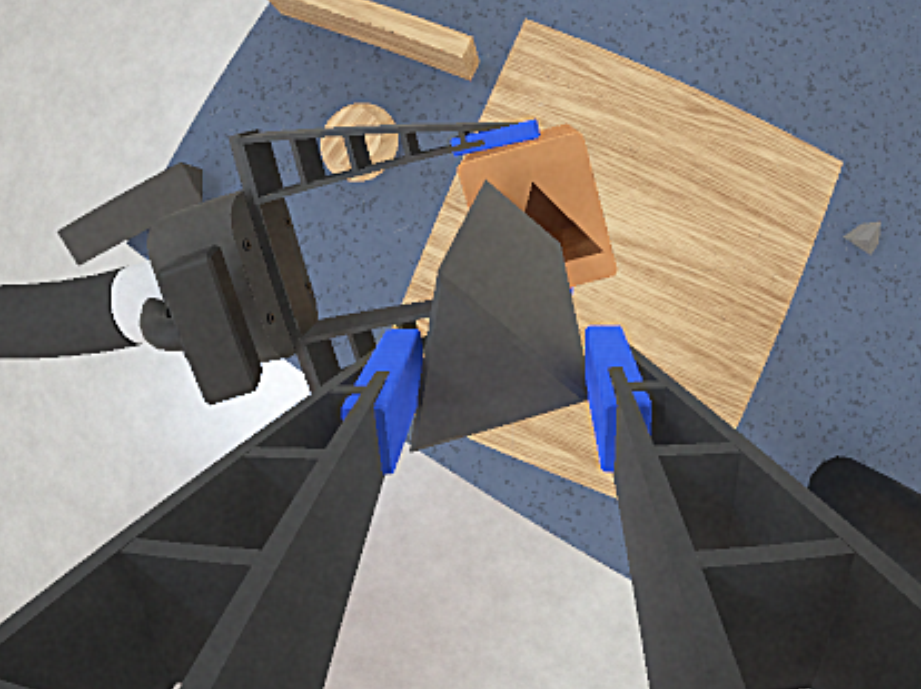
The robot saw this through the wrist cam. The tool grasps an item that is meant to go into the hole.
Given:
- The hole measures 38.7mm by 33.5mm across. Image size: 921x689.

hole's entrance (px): (548, 237)
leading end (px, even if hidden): (504, 232)
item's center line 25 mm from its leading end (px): (502, 246)
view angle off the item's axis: 11 degrees
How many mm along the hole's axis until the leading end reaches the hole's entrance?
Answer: Unclear from nearly end-on: about 0 to 12 mm. A look from the side would settle it.
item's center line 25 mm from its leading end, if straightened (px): (502, 247)
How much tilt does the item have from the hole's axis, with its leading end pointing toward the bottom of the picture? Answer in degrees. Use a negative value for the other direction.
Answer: 1
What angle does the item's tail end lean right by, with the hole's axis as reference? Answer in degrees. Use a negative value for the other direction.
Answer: -1
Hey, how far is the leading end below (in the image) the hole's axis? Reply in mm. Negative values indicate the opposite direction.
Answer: -3
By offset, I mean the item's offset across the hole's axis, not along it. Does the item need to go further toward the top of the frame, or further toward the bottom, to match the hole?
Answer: Further toward the bottom
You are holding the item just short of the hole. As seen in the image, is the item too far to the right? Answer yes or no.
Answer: No
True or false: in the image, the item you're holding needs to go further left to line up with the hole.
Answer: False
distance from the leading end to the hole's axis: 17 mm
